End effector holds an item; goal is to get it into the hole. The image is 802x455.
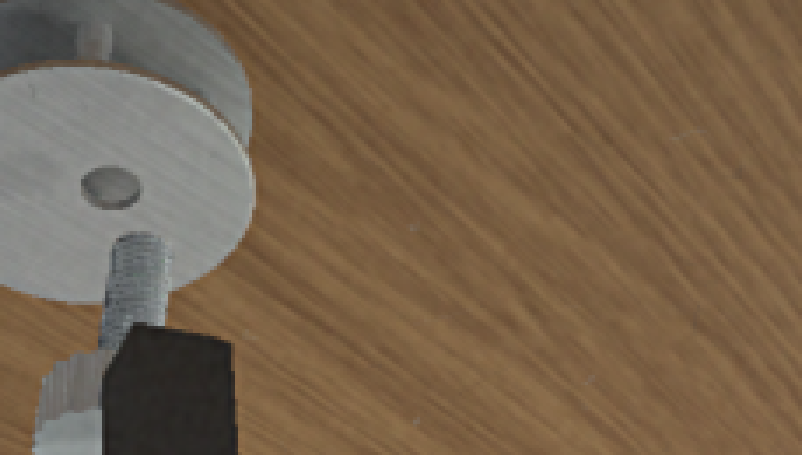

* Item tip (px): (142, 249)
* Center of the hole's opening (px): (110, 188)
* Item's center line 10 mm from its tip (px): (134, 311)
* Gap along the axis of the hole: 18 mm
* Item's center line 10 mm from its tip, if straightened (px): (140, 312)
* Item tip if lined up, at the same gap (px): (104, 289)
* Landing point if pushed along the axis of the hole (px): (146, 146)

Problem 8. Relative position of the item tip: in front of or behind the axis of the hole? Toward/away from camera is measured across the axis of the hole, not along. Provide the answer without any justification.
In front

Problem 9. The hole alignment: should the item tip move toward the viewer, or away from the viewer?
Away
